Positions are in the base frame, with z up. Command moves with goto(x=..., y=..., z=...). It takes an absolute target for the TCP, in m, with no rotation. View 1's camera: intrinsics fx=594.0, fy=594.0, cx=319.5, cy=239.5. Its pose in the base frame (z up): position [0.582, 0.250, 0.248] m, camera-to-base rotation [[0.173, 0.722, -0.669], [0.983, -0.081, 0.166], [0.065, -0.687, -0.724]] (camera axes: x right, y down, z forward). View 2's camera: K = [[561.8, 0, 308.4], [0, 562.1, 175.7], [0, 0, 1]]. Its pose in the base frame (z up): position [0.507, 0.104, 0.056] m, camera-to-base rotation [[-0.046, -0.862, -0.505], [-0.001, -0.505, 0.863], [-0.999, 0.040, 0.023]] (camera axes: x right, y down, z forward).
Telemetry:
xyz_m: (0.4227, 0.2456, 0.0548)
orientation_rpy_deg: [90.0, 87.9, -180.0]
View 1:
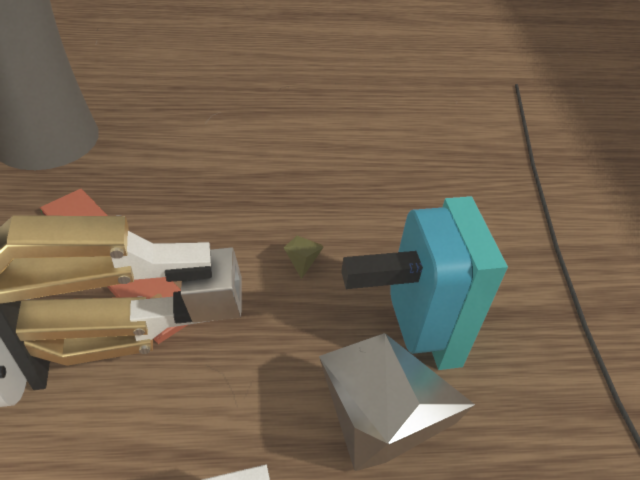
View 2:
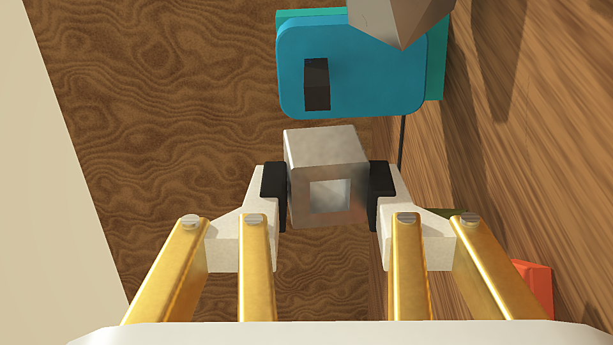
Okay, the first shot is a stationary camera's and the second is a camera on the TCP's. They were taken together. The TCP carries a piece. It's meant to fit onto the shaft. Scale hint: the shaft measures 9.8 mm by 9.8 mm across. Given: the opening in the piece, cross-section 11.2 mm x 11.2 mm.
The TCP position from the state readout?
(0.4227, 0.2456, 0.0548)
